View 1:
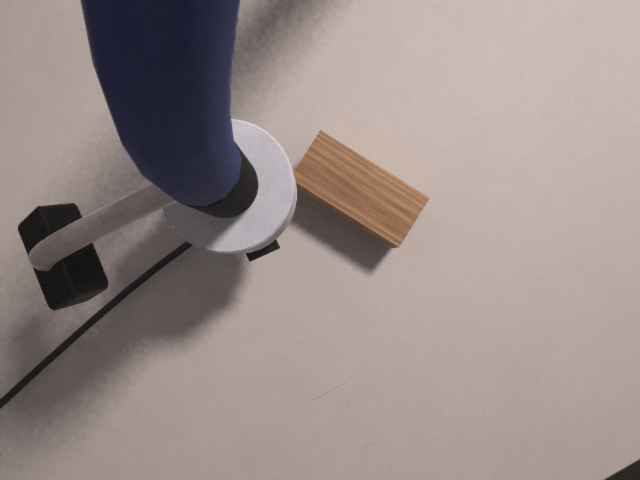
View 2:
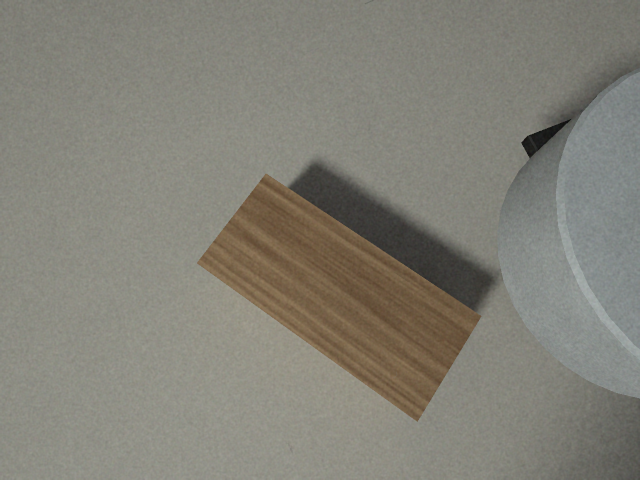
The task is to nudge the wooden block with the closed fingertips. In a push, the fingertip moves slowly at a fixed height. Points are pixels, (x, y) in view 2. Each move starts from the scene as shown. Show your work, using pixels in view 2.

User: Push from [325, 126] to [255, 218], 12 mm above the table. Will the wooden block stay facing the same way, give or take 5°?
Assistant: Center of mass: [335, 294]
Looking along the push, its line passes 49 mm right of the center of mass.
Pushing on the right turns it counterclockwise.
Answer: No

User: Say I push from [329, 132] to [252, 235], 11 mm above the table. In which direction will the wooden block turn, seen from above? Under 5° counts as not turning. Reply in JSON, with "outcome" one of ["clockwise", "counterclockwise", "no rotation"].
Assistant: Center of mass: [335, 294]
Looking along the push, its line passes 46 mm right of the center of mass.
Pushing on the right turns it counterclockwise.
Answer: {"outcome": "counterclockwise"}

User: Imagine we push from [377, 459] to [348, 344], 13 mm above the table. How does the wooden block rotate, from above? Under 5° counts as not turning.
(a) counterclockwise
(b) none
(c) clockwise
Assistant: Center of mass: [335, 294]
The line of the push goes through the center of mass.
The fingertip meets that side 48° from head-on, so it slides along it, and the force ends up right of the center of mass.
That turns it counterclockwise.
Answer: a
